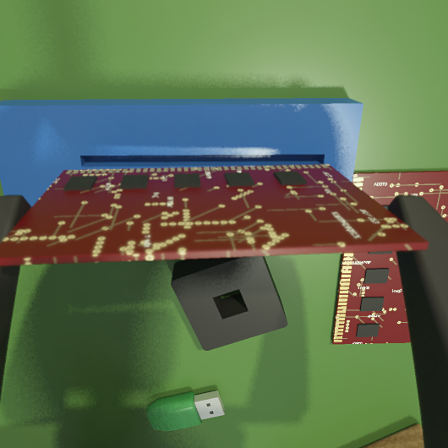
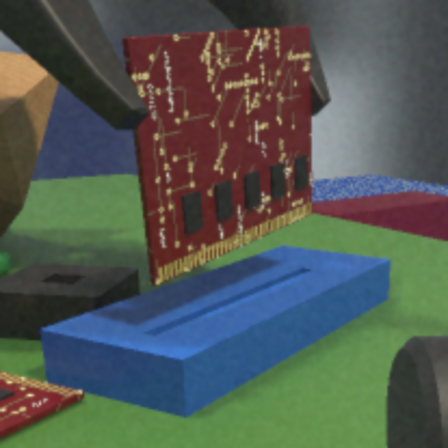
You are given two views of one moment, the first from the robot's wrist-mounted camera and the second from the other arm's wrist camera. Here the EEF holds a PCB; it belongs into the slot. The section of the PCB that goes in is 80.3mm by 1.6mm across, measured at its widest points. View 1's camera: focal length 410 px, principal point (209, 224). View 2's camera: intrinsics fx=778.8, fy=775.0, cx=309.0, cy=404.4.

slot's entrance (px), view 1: (202, 160)
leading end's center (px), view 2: (243, 244)

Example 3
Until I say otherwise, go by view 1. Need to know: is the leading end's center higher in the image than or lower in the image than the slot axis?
higher

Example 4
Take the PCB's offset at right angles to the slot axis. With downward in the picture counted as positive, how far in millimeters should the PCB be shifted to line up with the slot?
+1.4 mm
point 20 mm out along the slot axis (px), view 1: (201, 178)
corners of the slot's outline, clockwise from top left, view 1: (80, 155), (324, 154), (323, 165), (81, 166)
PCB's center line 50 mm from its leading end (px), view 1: (214, 242)
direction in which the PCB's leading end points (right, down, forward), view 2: [0.02, 0.89, 0.46]
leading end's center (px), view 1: (199, 169)
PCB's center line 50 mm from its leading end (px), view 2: (231, 52)
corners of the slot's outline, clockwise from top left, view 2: (142, 333), (301, 268), (311, 269), (154, 335)

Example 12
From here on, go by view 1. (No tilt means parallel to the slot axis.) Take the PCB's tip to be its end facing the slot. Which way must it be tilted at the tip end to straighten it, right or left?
right

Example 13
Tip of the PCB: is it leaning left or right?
Left.
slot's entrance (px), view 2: (239, 296)
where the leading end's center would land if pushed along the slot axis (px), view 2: (244, 297)
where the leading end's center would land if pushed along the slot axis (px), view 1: (200, 156)
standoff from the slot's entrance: 15.4 mm
